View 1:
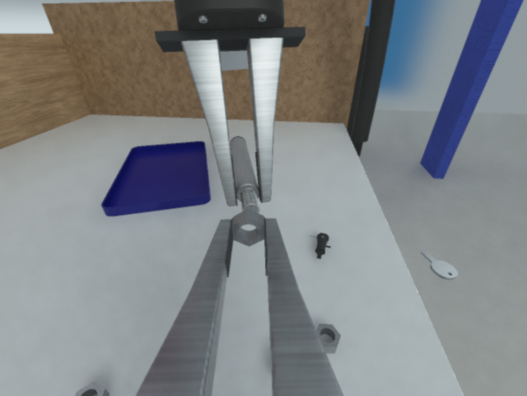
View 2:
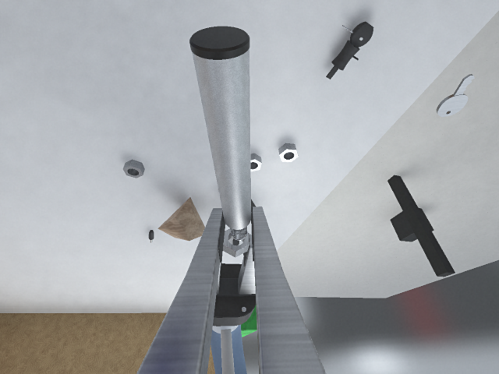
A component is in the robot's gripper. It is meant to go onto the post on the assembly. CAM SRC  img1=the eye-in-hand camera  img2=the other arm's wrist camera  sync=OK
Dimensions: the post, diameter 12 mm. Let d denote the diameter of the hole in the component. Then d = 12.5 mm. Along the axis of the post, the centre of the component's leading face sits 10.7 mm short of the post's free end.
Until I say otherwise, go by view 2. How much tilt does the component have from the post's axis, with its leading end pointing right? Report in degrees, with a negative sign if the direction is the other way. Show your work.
Leading end at (236, 238)
10 mm back along its center line: (235, 244)
If it were straight, that would be at (236, 243)
The difference has a component of 1.7 px left
At about 1.27 px/mm, that's 1.7 / 1.27 = 1.3 mm
Its back end leans asin(1.3 / 10) = 7° that way, so its leading end points right
=> 7

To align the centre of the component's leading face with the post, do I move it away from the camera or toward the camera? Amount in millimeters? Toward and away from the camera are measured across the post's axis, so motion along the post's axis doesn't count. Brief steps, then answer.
View 2: leading end at (236, 238), post at (239, 233)
View 1: leading end at (248, 222), post at (251, 211)
Let g be the gap along the axis, d the offset away from view 2's camera, and s the offset to the right in view 2
s ≈ -2.7 mm
In view 2 it looks 3.4 mm out along the axis: 0.45 g - 0.89 d - 0.02 s = 3.4
In view 1 it looks 7.2 mm out along the axis: 0.59 g + 0.79 d + 0.17 s = 7.2
Solving: g = 10.7 mm, d = 1.7 mm
=> toward, 1.7 mm

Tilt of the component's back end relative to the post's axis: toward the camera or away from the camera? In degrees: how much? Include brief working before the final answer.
Leading end at (236, 238)
10 mm back along its center line: (235, 244)
If it were straight, that would be at (236, 243)
The difference has a component of 0.4 px toward the camera
At about 1.18 px/mm, that's 0.4 / 1.18 = 0.3 mm
Its back end leans asin(0.3 / 10) = 2° that way, so its leading end points away from the camera
=> toward, 2 deg
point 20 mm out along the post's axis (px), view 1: (255, 229)
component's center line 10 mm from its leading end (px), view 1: (248, 232)
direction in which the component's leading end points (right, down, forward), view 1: [-0.02, -0.51, 0.86]
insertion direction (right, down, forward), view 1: [-0.16, -0.54, 0.83]
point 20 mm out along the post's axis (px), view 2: (240, 244)
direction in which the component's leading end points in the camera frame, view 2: [0.12, -0.65, -0.75]
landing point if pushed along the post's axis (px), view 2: (235, 231)
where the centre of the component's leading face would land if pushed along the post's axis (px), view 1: (247, 213)

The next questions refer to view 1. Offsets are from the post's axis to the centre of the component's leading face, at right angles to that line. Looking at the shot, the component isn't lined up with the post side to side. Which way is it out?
Left
